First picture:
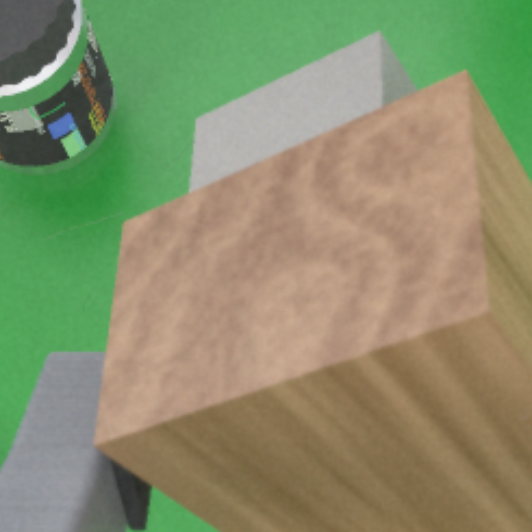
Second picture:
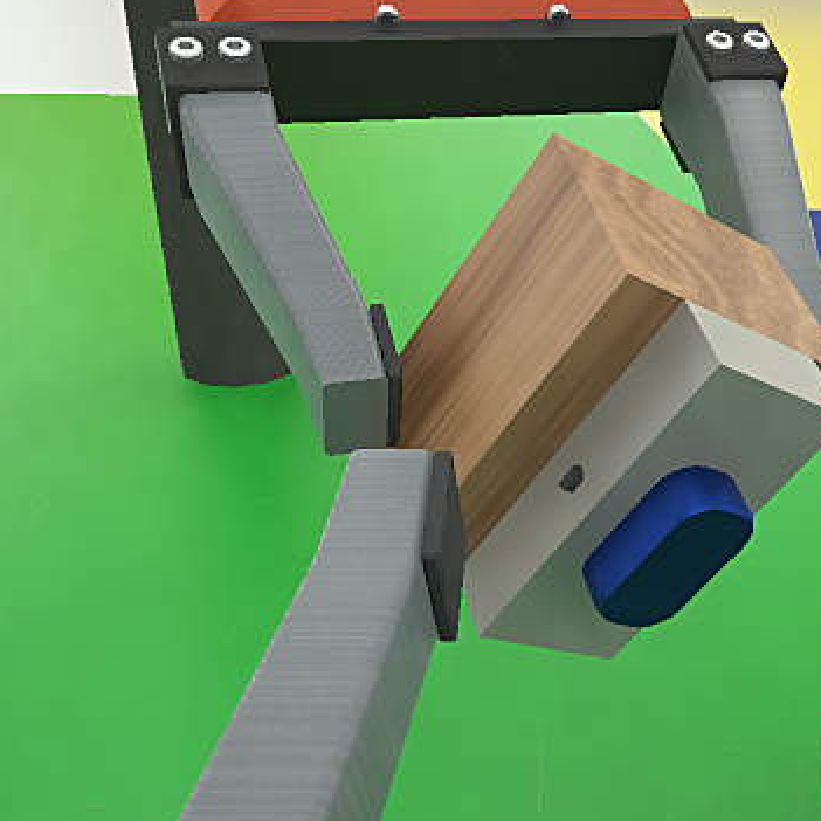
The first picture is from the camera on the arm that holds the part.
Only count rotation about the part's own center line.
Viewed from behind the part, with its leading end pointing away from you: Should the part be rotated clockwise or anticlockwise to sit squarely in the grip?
Clockwise

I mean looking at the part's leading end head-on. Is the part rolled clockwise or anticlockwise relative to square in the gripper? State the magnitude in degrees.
30° clockwise
